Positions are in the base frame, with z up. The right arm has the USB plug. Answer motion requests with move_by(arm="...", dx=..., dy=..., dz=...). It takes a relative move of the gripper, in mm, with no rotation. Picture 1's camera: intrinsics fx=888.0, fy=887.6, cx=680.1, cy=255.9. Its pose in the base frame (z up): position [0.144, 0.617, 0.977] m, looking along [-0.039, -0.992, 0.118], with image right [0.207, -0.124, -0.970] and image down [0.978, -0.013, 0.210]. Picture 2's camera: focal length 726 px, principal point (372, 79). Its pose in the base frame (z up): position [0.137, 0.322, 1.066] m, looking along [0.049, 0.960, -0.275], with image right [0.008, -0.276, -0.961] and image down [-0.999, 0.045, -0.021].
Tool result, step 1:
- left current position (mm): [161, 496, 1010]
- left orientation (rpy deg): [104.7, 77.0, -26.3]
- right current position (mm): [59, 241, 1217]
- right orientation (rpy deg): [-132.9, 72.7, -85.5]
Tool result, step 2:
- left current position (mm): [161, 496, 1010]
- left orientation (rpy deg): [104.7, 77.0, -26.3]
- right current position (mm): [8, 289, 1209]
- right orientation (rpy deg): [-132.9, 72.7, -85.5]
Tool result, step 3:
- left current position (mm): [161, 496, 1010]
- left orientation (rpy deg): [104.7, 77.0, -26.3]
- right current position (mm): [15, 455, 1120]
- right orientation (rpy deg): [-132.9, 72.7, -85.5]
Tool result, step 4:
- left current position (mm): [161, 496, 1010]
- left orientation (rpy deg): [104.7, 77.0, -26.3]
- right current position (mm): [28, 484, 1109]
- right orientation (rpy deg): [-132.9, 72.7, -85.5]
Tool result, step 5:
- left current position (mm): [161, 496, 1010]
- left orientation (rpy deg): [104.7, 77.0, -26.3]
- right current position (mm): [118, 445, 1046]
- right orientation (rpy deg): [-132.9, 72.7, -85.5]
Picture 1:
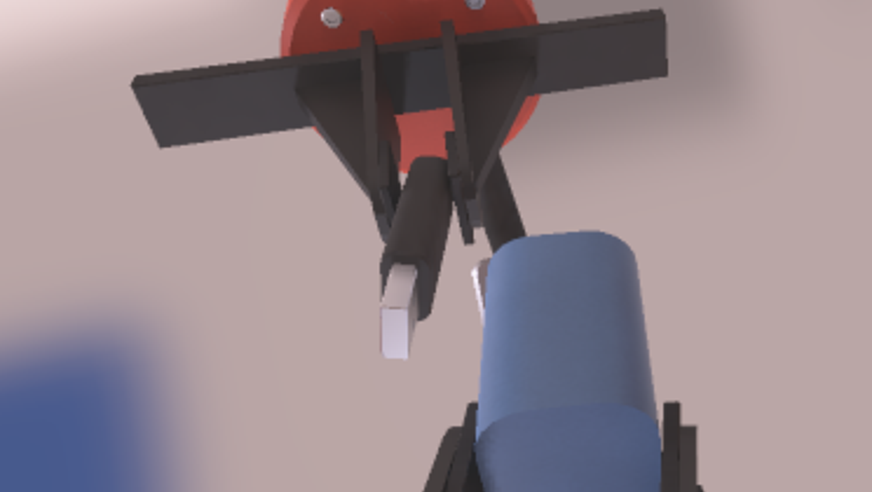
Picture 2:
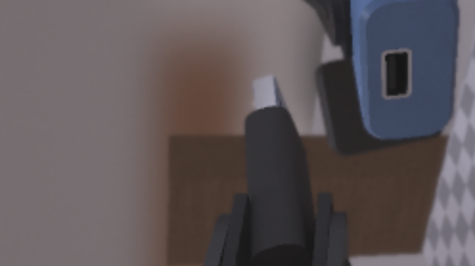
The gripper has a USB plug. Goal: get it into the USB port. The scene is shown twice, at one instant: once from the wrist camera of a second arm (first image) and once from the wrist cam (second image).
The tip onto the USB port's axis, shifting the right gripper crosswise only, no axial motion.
move_by(arm="right", dx=-1, dy=-2, dz=-28)
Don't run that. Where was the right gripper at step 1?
[59, 241, 1217]
